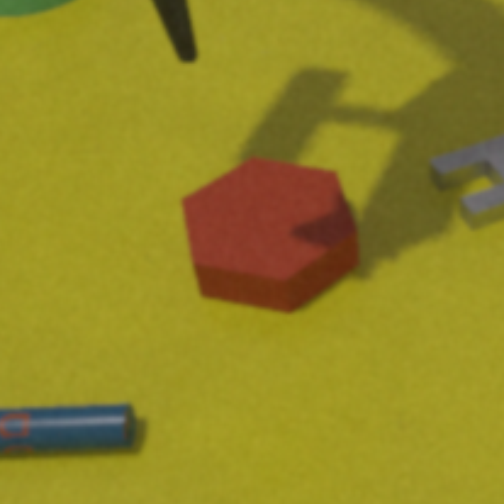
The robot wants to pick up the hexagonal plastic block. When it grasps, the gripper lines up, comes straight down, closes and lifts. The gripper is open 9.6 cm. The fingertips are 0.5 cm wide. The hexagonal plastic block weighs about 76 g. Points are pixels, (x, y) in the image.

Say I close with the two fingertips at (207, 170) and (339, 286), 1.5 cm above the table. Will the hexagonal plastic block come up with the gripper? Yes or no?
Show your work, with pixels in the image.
Way in: clear.
The fingers overlap it by 0.6 cm from their tips.
Width at the pads: 6.8 cm
Once gripped, the pads press on it about 5° from head-on.
Weight: about 76 g
Center of mass: (270, 232), 0.1 cm horizontally from the middle of where it's gripped
The pads can hold that.
Answer: Yes
